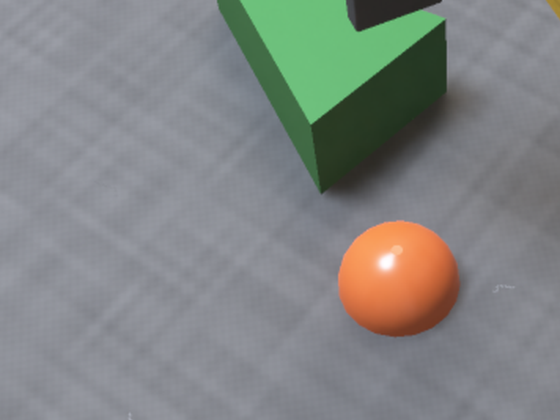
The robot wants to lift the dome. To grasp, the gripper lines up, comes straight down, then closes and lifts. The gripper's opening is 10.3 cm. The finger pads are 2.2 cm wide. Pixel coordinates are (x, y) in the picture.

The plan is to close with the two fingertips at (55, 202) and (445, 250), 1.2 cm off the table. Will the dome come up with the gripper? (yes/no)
no
